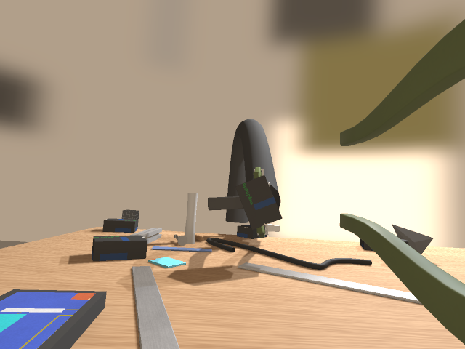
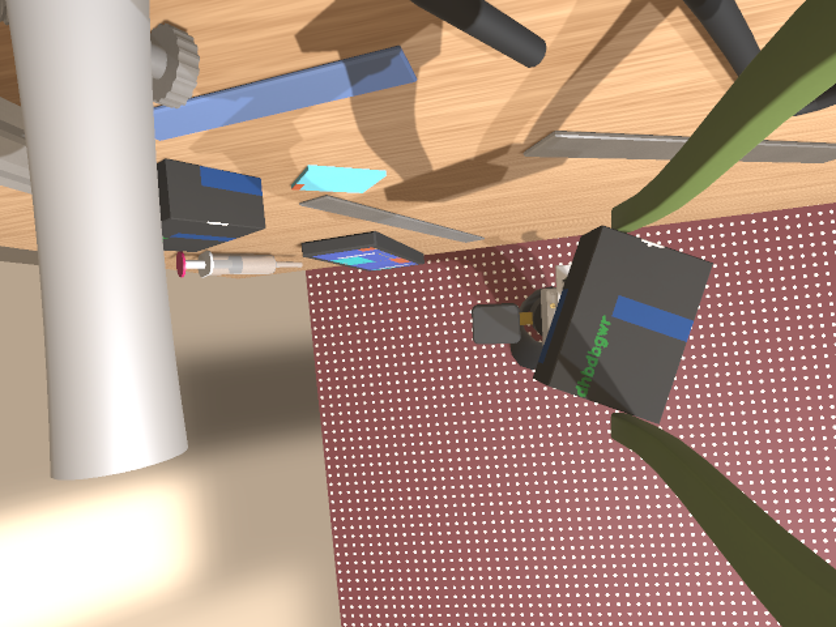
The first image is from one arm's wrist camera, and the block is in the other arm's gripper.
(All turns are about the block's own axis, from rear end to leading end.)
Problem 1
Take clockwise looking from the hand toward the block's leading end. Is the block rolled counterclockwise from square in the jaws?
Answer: no
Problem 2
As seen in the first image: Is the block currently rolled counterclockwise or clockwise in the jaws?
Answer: counterclockwise
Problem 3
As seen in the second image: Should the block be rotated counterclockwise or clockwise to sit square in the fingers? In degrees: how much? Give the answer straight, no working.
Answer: 18° counterclockwise
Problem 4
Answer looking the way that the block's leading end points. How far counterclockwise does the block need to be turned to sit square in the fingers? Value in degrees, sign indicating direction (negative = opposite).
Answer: 18
